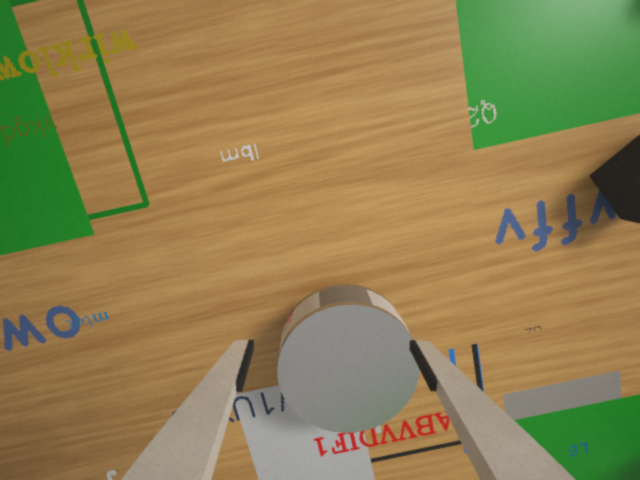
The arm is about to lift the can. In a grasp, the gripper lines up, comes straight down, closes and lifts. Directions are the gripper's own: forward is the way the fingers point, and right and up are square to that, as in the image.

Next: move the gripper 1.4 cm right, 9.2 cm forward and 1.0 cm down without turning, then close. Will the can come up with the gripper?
No
